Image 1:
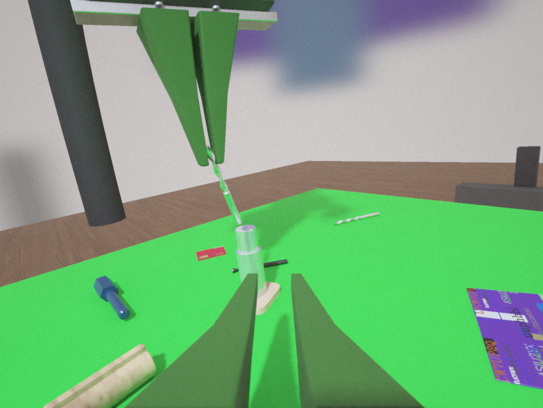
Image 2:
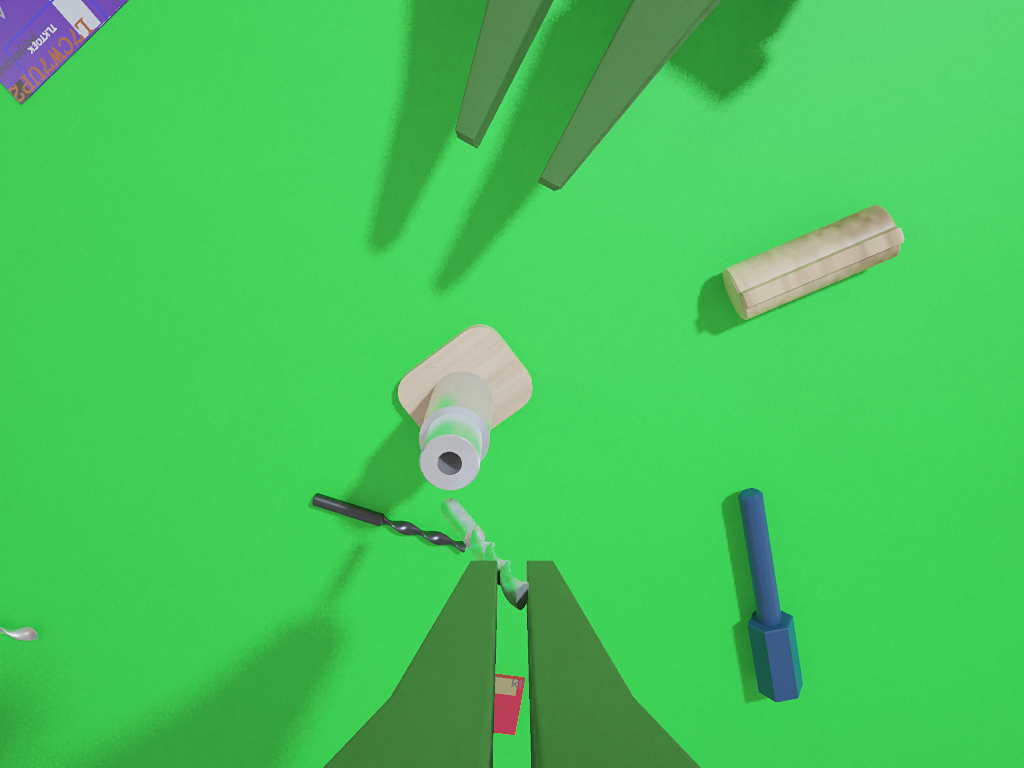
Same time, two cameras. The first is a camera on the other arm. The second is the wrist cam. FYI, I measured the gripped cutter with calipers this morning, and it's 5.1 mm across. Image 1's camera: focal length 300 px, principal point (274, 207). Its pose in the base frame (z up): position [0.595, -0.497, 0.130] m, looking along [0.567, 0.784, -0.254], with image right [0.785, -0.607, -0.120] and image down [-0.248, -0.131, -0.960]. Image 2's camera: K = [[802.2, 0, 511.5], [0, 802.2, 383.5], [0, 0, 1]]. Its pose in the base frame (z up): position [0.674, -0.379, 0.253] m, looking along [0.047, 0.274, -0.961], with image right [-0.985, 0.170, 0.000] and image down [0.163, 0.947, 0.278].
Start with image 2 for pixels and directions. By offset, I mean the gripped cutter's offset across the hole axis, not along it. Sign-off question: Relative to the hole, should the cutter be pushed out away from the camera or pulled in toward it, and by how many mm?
In toward the camera, 11.8 mm
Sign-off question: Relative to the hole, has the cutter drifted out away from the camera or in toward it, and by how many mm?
Out away from the camera, 11.8 mm
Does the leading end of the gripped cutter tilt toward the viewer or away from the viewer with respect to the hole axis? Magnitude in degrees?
13° away
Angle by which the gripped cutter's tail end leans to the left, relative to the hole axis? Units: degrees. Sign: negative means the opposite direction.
-14
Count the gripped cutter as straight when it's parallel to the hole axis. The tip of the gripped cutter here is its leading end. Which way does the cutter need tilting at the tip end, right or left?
Right
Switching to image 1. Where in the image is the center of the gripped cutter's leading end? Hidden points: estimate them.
(239, 223)
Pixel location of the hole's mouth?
(245, 227)
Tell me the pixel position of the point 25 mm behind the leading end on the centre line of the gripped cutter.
(228, 197)
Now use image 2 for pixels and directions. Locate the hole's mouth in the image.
(449, 463)
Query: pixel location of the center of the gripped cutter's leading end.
(449, 507)
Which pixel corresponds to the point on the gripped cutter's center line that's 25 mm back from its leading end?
(471, 533)
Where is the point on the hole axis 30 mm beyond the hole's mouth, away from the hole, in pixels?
(439, 513)
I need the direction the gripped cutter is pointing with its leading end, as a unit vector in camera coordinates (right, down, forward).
[-0.27, -0.10, 0.96]
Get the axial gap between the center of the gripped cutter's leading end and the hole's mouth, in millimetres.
0.8
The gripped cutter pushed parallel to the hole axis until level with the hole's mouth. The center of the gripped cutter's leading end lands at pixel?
(449, 505)
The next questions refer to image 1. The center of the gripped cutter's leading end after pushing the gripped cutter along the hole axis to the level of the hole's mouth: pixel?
(239, 224)
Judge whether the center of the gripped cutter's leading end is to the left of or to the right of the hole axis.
Left
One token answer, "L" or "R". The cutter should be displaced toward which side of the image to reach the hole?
R
